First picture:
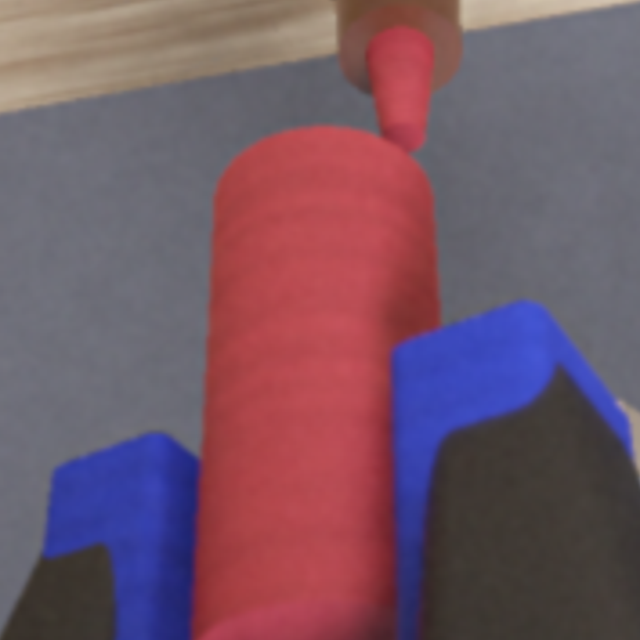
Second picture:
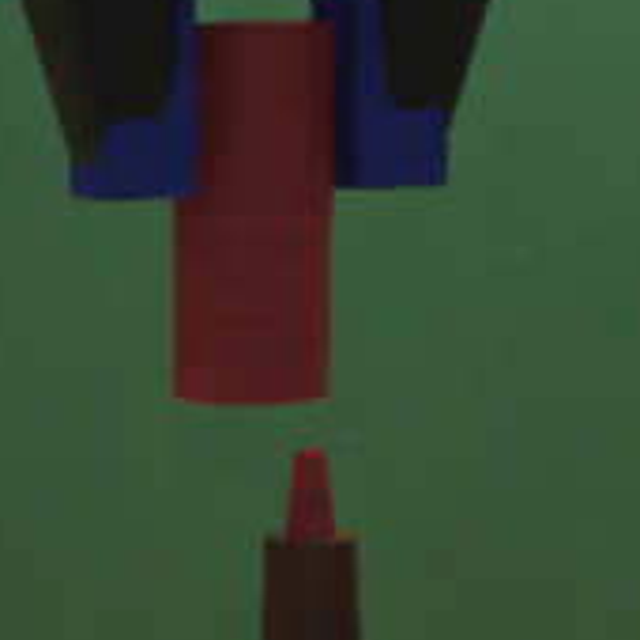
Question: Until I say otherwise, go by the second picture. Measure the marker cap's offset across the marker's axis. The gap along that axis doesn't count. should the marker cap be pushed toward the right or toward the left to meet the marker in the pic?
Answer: toward the right
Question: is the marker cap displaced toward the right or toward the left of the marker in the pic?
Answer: toward the left
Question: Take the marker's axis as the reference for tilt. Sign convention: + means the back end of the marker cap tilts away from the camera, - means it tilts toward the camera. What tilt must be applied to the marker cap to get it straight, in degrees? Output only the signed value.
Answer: -2
